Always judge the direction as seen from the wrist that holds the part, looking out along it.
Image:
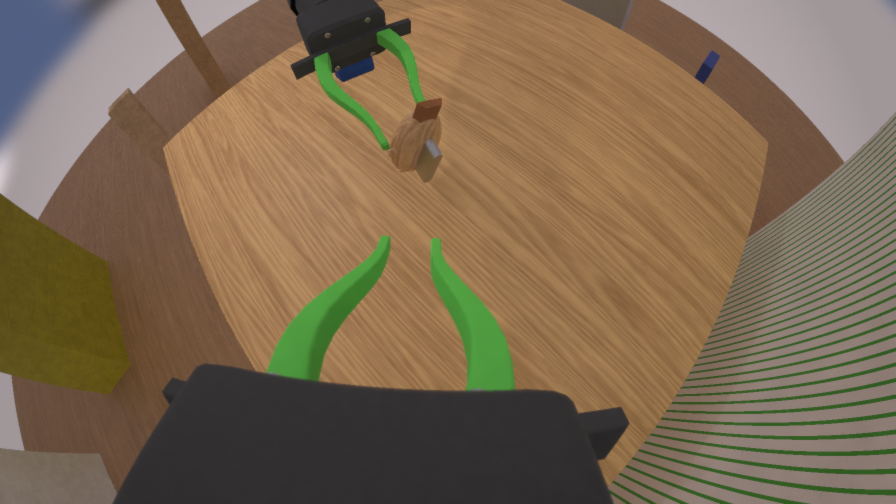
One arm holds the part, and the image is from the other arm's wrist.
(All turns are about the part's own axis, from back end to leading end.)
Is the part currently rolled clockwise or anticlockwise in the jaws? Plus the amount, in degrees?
anticlockwise, 16°
